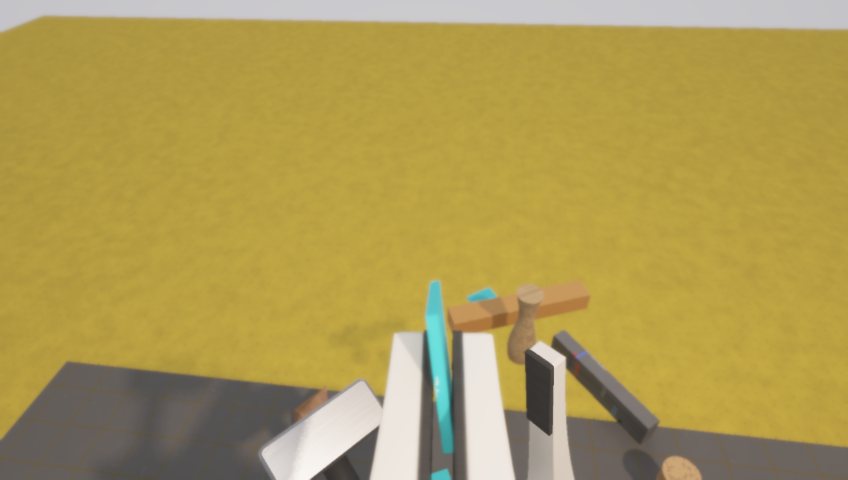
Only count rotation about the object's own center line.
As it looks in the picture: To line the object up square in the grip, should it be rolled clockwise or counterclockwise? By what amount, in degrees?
clockwise, 7.1°
